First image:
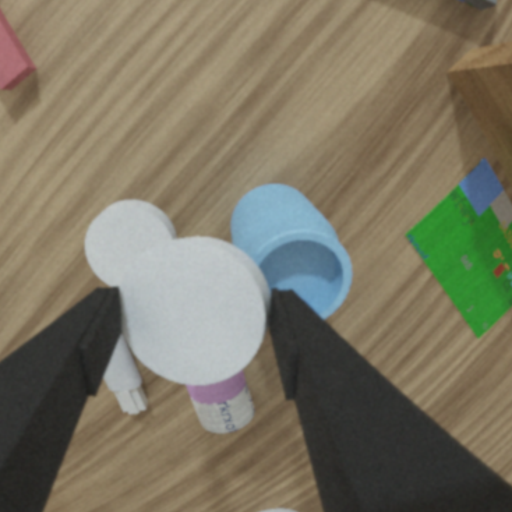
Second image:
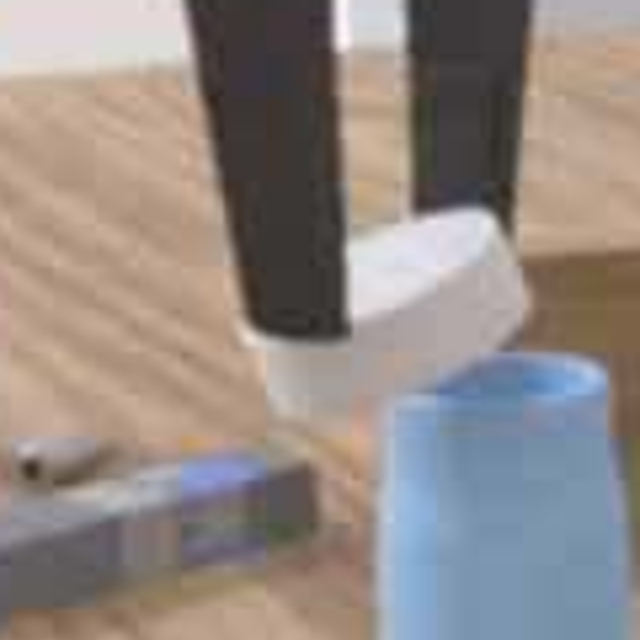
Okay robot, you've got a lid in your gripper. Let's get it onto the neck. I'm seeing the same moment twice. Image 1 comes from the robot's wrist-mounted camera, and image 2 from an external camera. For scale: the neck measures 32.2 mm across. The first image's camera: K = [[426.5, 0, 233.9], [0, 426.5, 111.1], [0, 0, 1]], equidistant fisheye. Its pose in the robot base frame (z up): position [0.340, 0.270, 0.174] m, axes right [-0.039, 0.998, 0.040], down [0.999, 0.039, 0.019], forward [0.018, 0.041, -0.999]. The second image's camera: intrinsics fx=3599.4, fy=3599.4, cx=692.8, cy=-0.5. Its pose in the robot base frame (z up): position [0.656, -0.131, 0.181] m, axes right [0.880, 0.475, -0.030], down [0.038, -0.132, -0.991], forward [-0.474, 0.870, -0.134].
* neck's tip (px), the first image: (299, 281)
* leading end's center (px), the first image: (201, 305)
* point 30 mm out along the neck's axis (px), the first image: (323, 333)
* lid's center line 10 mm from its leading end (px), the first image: (189, 312)
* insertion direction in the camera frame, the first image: [-0.04, -0.02, 1.00]
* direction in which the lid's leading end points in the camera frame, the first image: [0.21, 0.24, 0.95]
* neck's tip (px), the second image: (496, 379)
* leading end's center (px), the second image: (403, 353)
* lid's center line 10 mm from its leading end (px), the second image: (375, 288)
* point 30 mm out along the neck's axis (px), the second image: (489, 172)
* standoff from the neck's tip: 10.1 mm
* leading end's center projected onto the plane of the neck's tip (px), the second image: (406, 426)
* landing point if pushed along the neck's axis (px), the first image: (202, 289)

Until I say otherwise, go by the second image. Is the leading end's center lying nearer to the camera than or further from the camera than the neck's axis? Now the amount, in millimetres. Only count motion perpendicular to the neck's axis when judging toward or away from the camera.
24.8 mm nearer

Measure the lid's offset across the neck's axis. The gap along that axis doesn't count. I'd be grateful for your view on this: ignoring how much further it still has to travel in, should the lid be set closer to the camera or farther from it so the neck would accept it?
farther

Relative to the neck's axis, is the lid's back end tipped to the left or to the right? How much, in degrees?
20° left

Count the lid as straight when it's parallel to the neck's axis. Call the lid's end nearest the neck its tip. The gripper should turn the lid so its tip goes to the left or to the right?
So the tip goes to the left.

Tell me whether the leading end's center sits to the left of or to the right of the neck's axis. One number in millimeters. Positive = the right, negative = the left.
-12.7

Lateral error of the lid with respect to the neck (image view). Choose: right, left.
Left

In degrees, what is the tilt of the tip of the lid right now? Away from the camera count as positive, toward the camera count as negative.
+5°

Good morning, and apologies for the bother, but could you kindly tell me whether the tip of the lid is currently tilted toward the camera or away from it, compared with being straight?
Away
